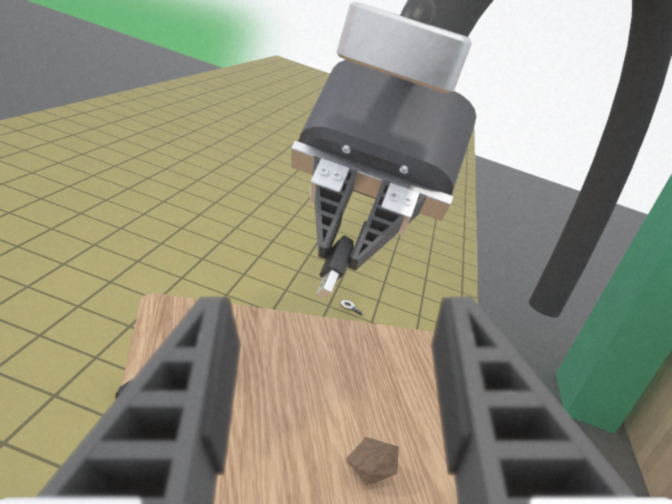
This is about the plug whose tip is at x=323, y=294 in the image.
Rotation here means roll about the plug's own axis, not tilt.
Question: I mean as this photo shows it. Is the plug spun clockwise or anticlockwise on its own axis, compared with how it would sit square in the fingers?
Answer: clockwise

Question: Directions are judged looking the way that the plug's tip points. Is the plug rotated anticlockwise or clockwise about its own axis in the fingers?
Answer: anticlockwise

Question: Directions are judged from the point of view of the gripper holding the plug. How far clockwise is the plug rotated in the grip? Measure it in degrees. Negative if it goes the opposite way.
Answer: -19
